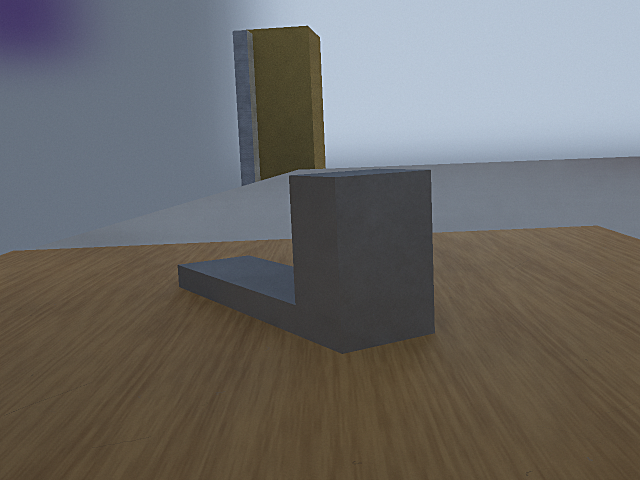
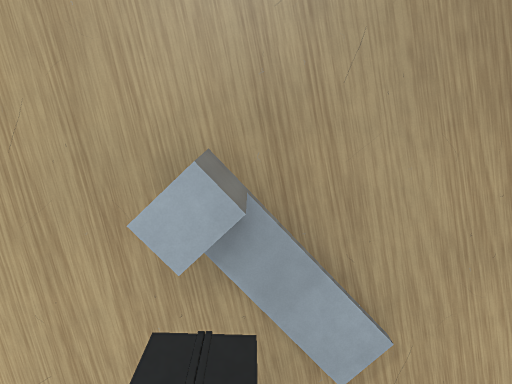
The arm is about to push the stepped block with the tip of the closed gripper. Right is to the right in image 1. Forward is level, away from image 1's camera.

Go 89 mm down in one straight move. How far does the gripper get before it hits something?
About 67 mm
